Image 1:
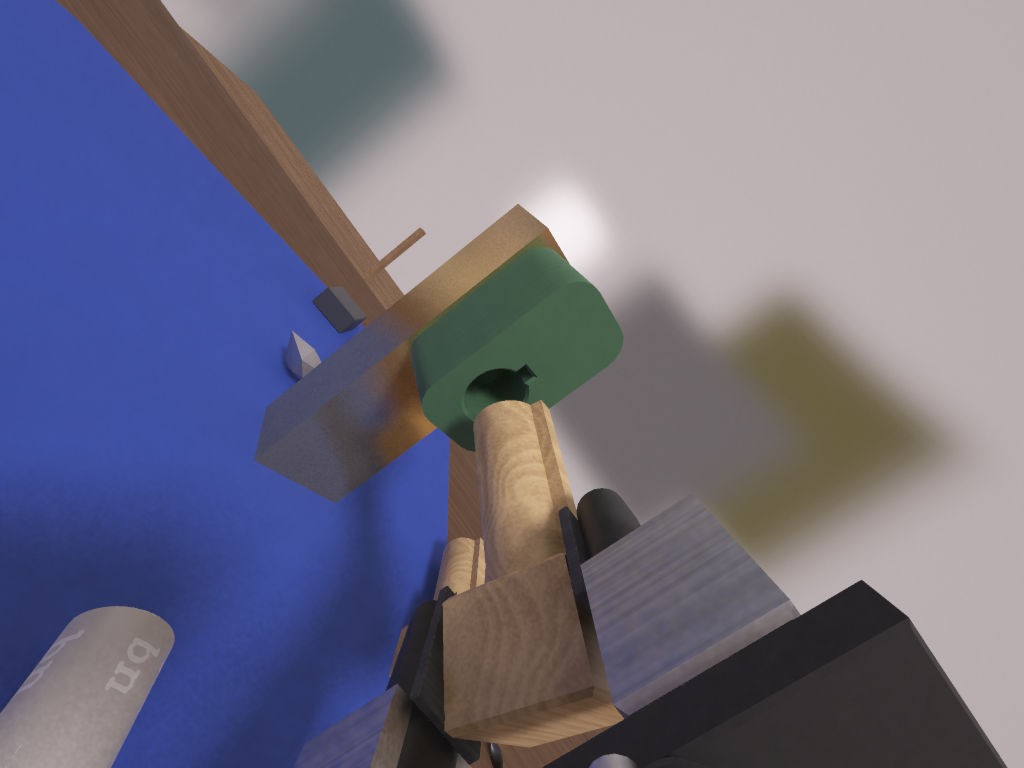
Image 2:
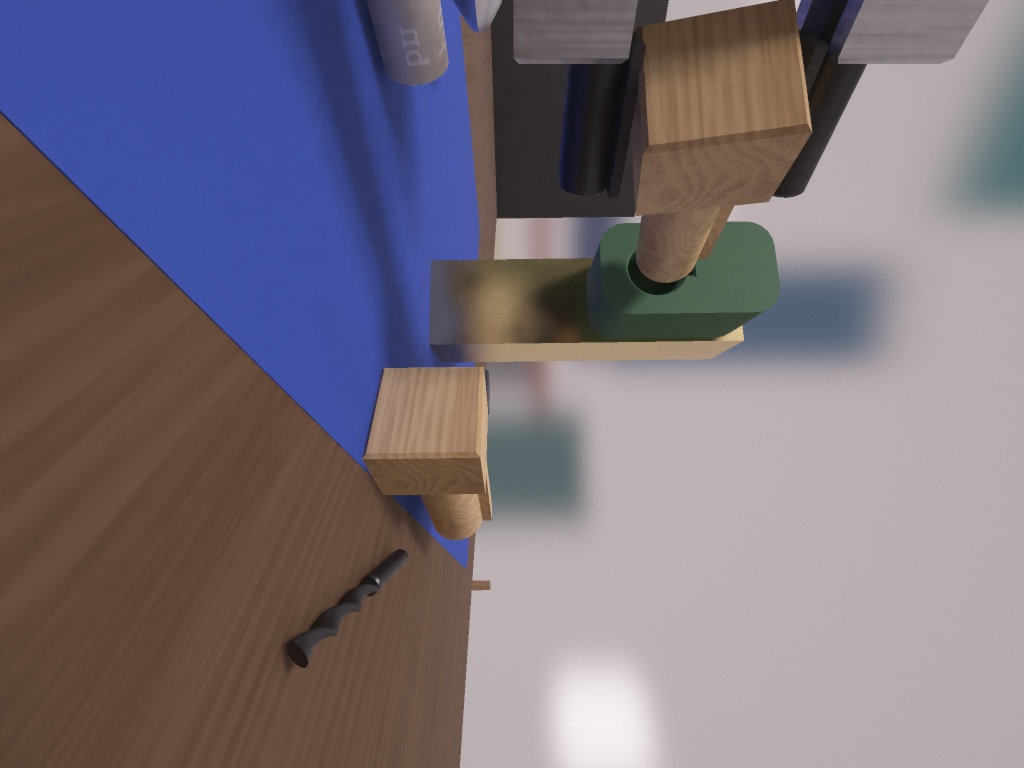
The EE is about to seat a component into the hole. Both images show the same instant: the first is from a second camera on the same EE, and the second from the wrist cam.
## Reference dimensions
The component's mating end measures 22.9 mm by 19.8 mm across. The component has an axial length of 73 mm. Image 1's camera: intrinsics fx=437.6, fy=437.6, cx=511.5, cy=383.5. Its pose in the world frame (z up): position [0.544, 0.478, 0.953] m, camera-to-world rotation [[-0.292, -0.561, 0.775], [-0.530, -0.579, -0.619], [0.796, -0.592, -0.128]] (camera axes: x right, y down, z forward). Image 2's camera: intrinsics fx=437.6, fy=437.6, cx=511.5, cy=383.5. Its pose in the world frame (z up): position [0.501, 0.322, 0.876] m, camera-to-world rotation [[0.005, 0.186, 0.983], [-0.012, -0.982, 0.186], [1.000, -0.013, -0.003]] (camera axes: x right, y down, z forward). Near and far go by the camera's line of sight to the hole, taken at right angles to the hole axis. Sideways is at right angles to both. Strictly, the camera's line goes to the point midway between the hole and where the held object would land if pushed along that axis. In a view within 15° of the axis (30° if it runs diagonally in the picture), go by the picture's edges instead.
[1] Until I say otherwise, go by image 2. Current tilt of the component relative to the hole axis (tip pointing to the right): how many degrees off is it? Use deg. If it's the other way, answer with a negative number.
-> 9
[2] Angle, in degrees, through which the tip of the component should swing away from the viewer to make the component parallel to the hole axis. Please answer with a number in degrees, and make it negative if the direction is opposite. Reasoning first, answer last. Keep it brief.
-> Tip at (665, 256)
50 mm back along its center line: (694, 157)
If it were straight, that would be at (740, 152)
The difference has a component of 24.0 px toward the viewer
At about 3.88 px/mm, that's 24.0 / 3.88 = 6.2 mm
Its tail end leans asin(6.2 / 50) = 7° that way, so its tip points away from the viewer
Answer: -7
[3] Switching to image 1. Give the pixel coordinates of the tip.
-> (506, 421)
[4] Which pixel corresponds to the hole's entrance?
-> (496, 397)
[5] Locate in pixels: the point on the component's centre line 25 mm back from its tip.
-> (518, 493)
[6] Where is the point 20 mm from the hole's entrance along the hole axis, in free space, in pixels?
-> (514, 439)
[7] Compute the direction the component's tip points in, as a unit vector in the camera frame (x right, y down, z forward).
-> [-0.13, -0.67, 0.73]
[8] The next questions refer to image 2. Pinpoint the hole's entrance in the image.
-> (656, 267)
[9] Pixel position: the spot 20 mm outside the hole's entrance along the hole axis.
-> (676, 239)
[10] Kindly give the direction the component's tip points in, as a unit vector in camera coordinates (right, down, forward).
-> [0.20, 0.18, 0.96]
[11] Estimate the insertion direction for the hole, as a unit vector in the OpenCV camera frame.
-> [0.00, 0.19, 0.98]
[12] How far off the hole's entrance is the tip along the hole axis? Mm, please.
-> 10.7 mm
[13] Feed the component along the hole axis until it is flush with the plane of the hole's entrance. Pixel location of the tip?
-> (655, 270)
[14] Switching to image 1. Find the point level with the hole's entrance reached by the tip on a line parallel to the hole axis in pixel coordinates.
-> (496, 400)
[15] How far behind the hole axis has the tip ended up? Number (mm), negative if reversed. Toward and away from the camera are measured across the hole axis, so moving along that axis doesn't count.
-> 1.1
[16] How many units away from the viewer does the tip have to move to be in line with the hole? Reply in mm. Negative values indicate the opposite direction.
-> -1.1
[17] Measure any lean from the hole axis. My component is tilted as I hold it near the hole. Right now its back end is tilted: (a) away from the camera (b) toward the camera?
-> a
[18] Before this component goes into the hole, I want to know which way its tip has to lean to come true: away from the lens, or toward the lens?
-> Away from the lens
